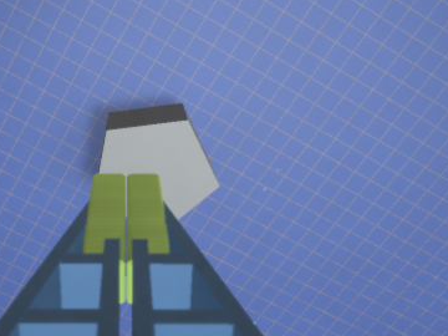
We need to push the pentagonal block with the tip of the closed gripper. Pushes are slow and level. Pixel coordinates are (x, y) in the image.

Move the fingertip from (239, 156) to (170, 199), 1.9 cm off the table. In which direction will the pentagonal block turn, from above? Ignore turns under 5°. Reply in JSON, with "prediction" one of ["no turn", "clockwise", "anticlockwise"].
{"prediction": "clockwise"}
